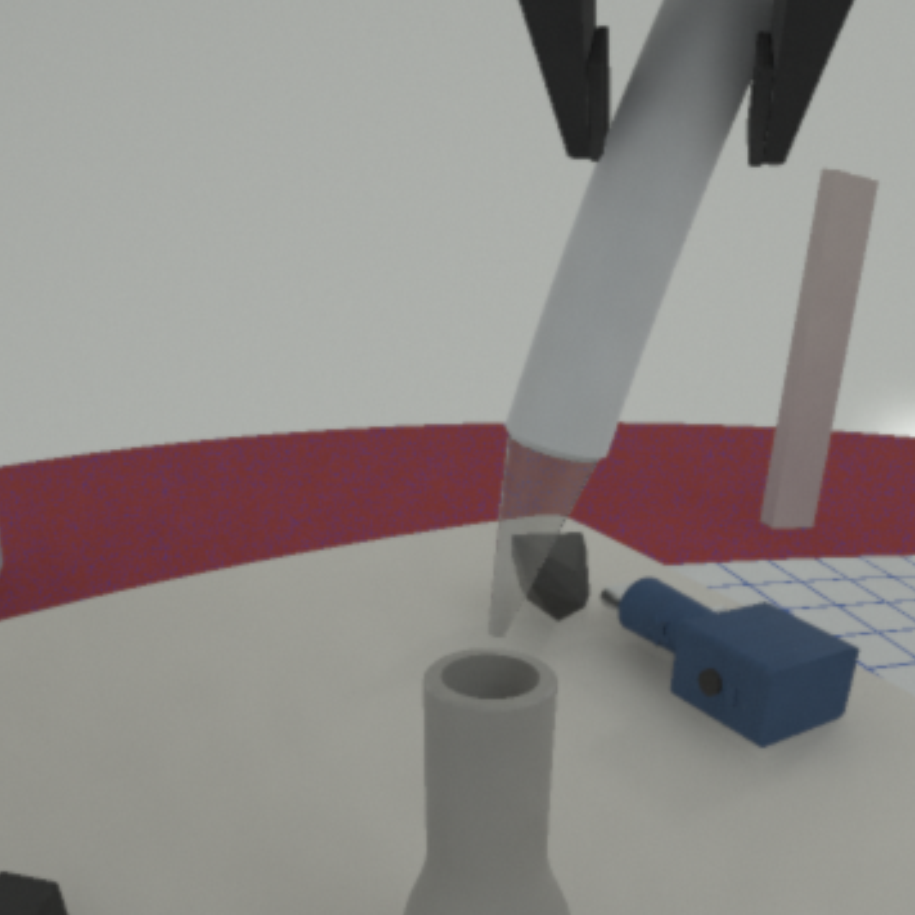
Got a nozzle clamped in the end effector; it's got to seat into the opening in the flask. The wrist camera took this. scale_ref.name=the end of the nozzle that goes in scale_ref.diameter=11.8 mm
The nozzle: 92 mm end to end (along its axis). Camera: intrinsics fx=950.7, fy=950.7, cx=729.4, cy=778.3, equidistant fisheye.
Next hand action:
Swing the nozzle's back end 12 degrees left, pivoting on its tip. Move the nozzle 0.5 mm left and 5.0 mm closer to the camera. Then guide it straight in.
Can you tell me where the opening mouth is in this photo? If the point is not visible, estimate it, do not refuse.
(490, 675)
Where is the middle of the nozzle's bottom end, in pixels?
(496, 633)
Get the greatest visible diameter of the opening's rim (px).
99
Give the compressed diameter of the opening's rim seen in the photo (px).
45
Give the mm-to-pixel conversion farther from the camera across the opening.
3.4
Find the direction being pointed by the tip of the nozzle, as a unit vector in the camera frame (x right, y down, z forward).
[-0.36, 0.81, 0.46]
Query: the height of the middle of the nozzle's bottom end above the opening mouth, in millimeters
3.9
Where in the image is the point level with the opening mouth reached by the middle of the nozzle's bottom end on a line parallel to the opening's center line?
(495, 659)
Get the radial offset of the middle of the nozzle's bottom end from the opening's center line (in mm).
5.0
